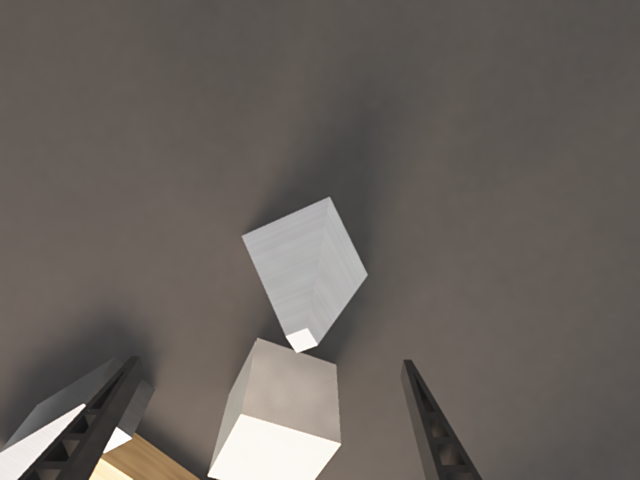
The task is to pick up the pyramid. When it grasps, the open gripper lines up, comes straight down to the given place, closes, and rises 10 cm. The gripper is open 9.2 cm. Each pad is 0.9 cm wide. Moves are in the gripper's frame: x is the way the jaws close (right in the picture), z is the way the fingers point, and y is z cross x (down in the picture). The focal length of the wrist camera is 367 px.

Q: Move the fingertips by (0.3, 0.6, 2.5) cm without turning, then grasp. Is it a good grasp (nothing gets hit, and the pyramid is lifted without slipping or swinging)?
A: No.

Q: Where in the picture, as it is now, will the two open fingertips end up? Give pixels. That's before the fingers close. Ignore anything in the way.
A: (178, 330) and (395, 333)

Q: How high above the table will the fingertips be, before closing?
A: 1.9 cm
